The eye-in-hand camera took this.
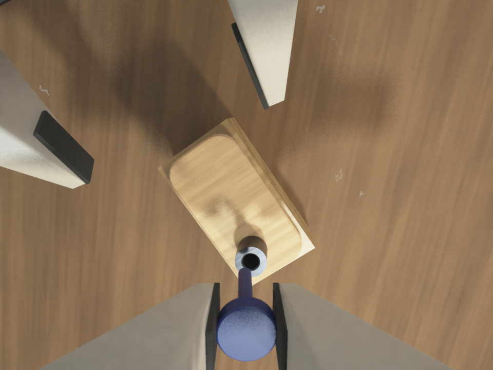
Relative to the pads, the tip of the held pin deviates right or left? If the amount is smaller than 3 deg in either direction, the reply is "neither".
neither
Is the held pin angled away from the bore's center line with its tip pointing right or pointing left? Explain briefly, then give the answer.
Tip at [244, 273]
30 mm back along its center line: [246, 329]
If it were straight, that would be at [235, 328]
The difference has a component of 11.3 px right
At about 4.1 px/mm, that's 11.3 / 4.1 = 2.8 mm
Its tail end leans asin(2.8 / 30) = 5° that way, so its tip points left
Answer: left
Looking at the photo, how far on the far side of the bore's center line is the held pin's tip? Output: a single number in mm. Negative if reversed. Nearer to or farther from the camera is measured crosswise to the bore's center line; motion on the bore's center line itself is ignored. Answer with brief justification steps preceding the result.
Tip at [244, 273], bore at [250, 262]
Gap along the axis ≈ 10.3 mm
Pushed straight in, it lands at [247, 260]
Its miss has a component of 1.0 px to the near side
Scale that way ≈ 2.62 px/mm
Offset = 1.0 / 2.62 = 0.4 mm
Answer: -0.4
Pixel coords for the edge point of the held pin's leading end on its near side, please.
[245, 267]
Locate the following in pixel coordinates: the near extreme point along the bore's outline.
[251, 254]
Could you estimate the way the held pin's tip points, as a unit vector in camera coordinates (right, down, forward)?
[-0.02, -0.22, 0.98]
